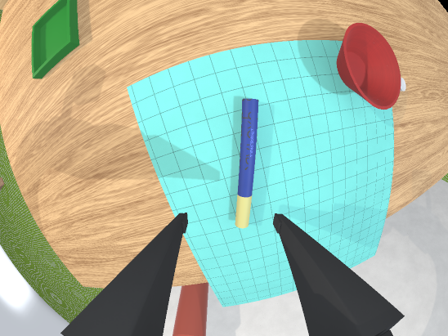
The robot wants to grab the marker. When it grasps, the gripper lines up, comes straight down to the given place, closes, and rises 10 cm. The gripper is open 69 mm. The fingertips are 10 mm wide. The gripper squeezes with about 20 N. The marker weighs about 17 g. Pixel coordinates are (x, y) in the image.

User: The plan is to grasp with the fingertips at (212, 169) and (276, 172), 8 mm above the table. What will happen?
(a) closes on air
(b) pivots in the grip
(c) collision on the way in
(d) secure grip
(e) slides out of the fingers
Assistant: d
